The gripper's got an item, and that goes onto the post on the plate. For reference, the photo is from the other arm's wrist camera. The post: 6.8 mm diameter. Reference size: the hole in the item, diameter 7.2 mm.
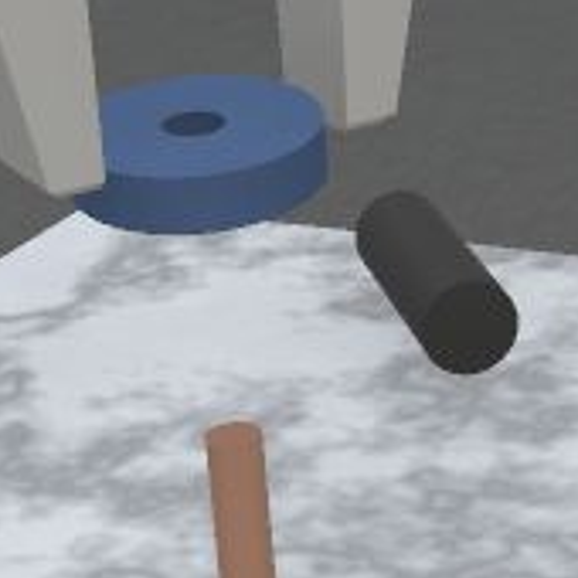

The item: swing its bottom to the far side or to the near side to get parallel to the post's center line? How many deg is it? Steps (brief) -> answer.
Bottom at (199, 180)
10 mm back along its center line: (190, 96)
If it were straight, that would be at (190, 94)
The difference has a component of 2.3 px to the near side
At about 2.61 px/mm, that's 2.3 / 2.61 = 0.9 mm
Its tail end leans asin(0.9 / 10) = 5° that way, so its bottom points to the far side
=> Near side, 5 degrees
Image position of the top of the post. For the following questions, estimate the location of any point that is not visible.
(233, 434)
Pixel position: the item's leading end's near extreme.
(204, 234)
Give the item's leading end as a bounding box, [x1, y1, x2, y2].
[69, 129, 327, 236]
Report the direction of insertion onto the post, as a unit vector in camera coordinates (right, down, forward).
[0.07, 0.92, 0.39]
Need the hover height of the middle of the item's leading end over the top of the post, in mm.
31.0 mm
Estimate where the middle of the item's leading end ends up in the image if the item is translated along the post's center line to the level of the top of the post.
(223, 430)
